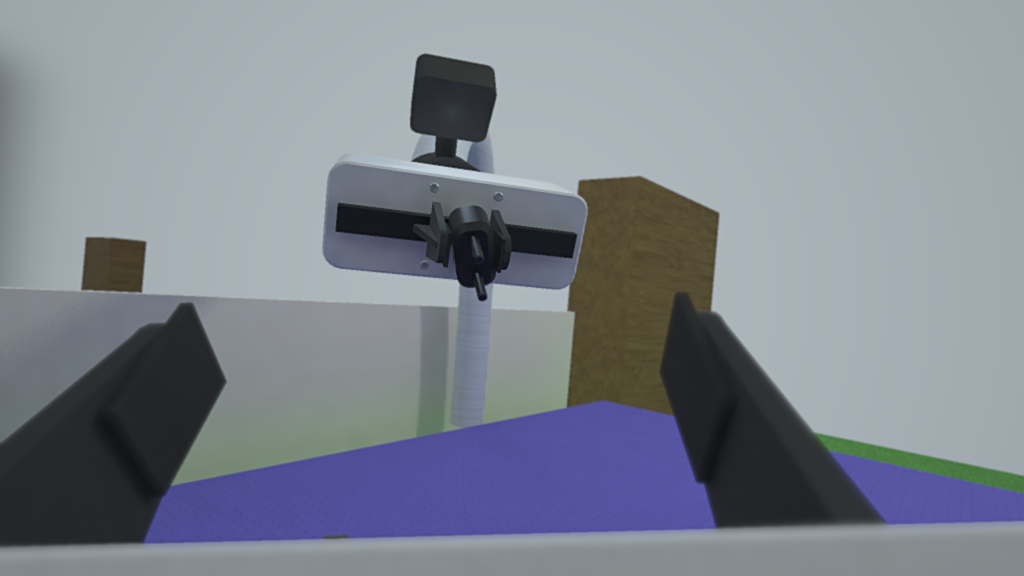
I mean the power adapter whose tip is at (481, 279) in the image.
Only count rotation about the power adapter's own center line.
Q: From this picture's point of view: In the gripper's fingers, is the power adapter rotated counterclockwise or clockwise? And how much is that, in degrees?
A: Counterclockwise, 16°
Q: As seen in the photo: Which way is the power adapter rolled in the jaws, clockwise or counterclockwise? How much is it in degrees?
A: Counterclockwise, 16°
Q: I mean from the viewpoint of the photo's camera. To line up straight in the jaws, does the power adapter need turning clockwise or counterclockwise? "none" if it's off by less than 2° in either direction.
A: Clockwise
